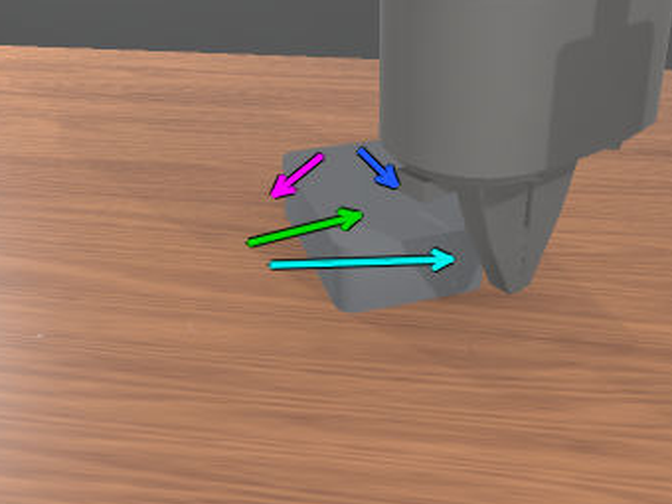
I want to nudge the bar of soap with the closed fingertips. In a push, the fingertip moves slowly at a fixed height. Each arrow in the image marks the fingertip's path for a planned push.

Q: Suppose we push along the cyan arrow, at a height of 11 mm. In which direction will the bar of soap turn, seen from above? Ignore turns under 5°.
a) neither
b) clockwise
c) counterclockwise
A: c
